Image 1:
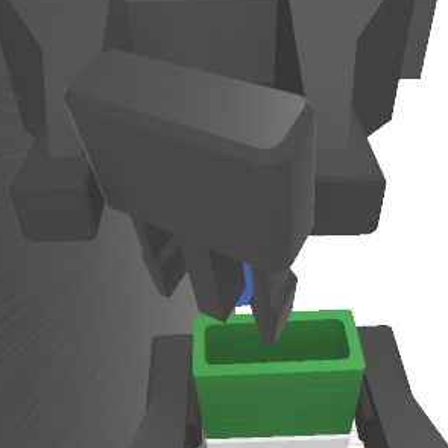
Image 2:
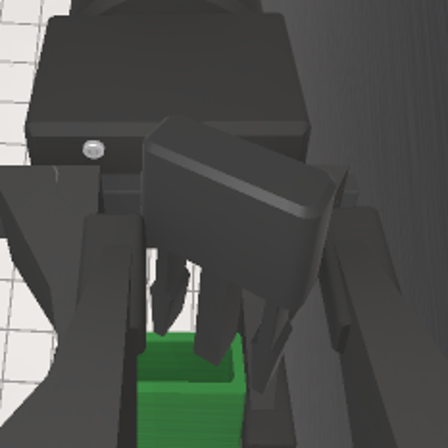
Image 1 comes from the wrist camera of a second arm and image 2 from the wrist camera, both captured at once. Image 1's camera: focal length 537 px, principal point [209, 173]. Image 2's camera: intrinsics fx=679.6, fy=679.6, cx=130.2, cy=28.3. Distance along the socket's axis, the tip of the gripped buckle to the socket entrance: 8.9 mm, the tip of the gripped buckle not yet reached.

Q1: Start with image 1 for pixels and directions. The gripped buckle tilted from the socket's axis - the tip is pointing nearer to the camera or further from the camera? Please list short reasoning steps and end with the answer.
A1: Tip at [223, 300]
30 mm back along its center line: [195, 169]
If it were straight, that would be at [208, 151]
The difference has a component of 16.4 px nearer to the camera
At about 5.38 px/mm, that's 16.4 / 5.38 = 3.0 mm
Its tail end leans asin(3.0 / 30) = 6° that way, so its tip points further from the camera
=> Further
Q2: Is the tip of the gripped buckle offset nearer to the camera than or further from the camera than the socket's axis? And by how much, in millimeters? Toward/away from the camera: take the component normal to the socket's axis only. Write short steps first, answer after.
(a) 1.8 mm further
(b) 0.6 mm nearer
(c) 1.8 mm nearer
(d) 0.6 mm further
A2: Image 1: tip at [223, 300], socket at [275, 341]
Image 2: tip at [214, 345], socket at [167, 361]
Let g be the gap along the axis, d the offset away from image 1's camera, and s the offset to the right in image 1
s ≈ -8.0 mm
In image 1 it looks 5.7 mm out along the axis: 0.53 g + 0.85 d + 0.07 s = 5.7
In image 2 it looks 2.4 mm out along the axis: 0.48 g - 0.88 d + 0.03 s = 2.4
Solving: g = 8.9 mm, d = 1.8 mm
=> a
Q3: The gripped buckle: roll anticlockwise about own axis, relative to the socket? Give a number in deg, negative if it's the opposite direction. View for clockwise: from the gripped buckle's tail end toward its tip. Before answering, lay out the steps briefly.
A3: Across its tip, its midline runs from [169, 275] to [283, 327]
Matched to the socket, that would run from [158, 305] to [289, 295]
So it's rolled about 31° clockwise
=> -31
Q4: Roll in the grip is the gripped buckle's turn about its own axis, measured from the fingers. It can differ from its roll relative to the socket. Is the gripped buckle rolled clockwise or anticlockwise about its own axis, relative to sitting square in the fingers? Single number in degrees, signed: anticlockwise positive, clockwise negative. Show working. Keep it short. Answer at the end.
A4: Across its tip, its midline runs from [169, 275] to [283, 327]
Square in the fingers, that would run from [158, 305] to [289, 296]
So it's rolled about 31° clockwise
=> -31
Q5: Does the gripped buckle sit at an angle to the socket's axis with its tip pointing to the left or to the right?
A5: Right
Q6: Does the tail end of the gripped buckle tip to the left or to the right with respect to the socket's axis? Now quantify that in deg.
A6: 3° left
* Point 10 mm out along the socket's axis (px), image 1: [275, 305]
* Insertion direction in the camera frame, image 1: [0.08, 0.75, 0.65]
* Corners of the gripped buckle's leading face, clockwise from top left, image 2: [172, 302], [280, 361], [262, 395], [152, 331]
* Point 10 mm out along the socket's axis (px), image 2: [167, 330]
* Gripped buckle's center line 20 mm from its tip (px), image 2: [224, 263]
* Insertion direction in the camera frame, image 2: [0.04, 0.81, 0.58]
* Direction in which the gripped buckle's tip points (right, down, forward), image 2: [-0.01, 0.87, 0.50]
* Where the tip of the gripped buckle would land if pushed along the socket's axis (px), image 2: [213, 373]
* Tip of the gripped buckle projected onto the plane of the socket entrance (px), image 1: [226, 332]
